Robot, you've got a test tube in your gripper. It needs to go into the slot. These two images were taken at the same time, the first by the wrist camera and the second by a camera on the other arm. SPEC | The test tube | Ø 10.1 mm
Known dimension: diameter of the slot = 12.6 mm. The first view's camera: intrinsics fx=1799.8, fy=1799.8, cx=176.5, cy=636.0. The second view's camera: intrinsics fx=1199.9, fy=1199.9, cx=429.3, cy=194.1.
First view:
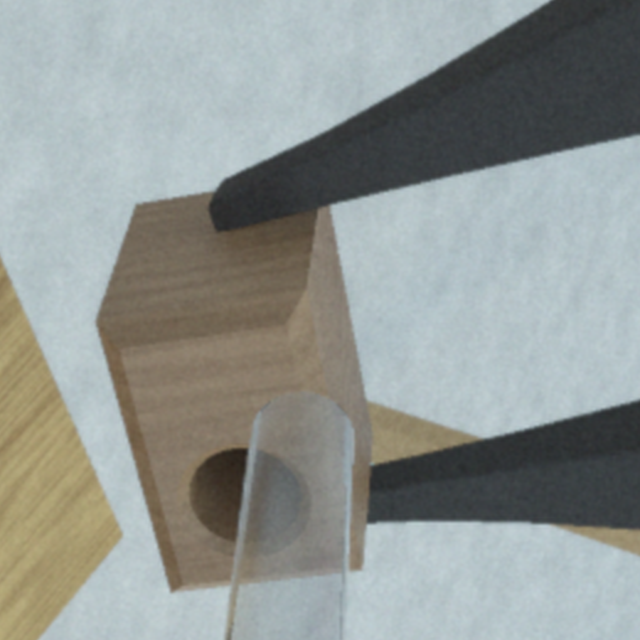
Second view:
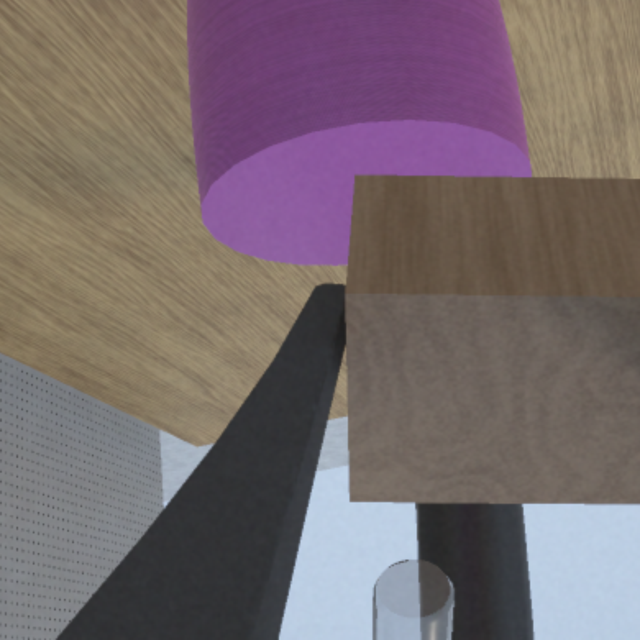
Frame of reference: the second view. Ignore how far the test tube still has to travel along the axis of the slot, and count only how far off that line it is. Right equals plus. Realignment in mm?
14 mm

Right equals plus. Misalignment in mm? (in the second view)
-14 mm

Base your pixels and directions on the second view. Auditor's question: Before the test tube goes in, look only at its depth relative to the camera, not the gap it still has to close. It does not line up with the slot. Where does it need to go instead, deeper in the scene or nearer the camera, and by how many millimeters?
Deeper in the scene, 12 mm

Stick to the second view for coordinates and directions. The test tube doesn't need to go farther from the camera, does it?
Yes, it does.

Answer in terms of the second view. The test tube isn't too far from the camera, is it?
No, it isn't.
